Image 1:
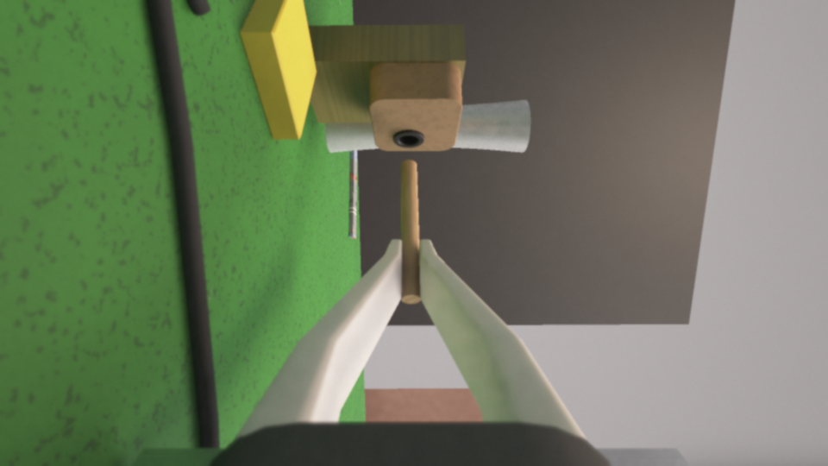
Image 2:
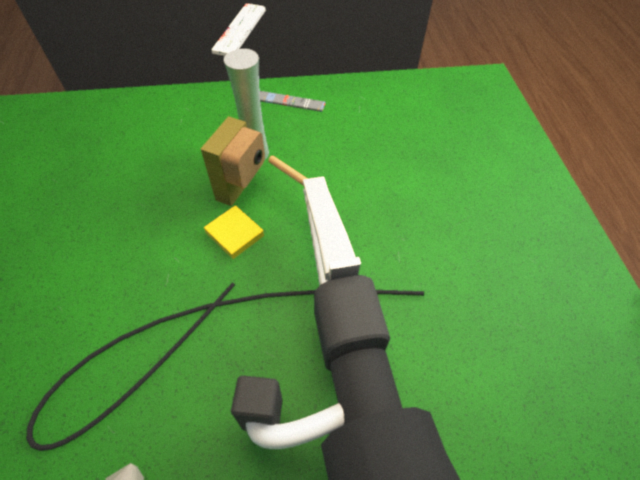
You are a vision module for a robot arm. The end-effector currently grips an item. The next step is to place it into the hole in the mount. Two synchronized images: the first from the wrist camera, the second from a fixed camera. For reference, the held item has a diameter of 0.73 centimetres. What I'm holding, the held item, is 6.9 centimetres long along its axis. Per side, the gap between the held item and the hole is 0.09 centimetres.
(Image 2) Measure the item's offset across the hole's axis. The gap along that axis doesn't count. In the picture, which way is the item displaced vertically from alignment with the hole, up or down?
Up

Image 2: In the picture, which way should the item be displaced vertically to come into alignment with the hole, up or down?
Down

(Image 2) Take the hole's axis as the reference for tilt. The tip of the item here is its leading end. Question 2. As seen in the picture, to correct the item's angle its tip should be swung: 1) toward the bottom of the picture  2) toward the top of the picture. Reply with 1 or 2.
1

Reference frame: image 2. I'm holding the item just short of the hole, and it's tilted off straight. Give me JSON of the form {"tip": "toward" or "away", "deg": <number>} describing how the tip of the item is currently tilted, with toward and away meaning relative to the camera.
{"tip": "away", "deg": 12}

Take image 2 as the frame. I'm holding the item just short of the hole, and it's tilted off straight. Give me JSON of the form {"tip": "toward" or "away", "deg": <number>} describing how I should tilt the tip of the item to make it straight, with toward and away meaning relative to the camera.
{"tip": "toward", "deg": 12}

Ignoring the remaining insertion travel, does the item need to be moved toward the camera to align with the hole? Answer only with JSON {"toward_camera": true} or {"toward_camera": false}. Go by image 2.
{"toward_camera": true}

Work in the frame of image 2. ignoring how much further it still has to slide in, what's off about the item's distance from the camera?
it's too far

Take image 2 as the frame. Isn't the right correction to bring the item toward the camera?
Yes
